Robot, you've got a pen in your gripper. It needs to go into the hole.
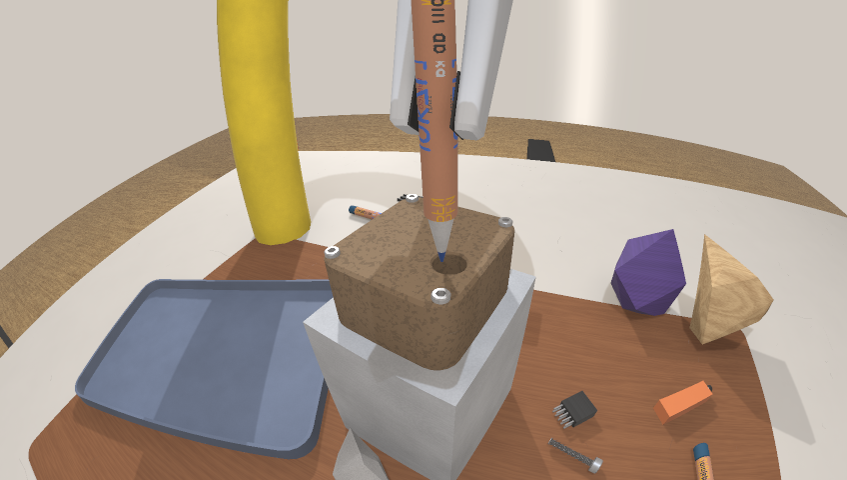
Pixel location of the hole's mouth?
(449, 262)

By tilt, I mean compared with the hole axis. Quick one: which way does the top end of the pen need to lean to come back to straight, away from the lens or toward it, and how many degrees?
Away from the lens, 6°

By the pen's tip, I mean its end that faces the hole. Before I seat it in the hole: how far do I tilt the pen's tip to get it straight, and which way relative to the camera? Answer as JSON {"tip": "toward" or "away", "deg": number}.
{"tip": "toward", "deg": 6}

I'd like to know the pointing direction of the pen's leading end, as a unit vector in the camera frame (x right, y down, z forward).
[0.05, 0.79, 0.61]

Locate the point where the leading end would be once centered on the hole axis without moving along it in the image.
(449, 258)

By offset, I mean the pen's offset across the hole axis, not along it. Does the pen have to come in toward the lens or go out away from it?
out

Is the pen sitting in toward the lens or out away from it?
in

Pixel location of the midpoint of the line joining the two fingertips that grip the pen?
(436, 132)

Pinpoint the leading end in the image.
(441, 261)

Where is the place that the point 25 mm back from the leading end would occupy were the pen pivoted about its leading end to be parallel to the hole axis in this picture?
(441, 195)

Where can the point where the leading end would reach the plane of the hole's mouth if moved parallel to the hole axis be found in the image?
(441, 265)

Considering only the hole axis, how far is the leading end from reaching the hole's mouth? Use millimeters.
1.9 mm

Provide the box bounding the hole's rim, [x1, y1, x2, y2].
[432, 252, 467, 273]

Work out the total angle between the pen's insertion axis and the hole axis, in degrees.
6
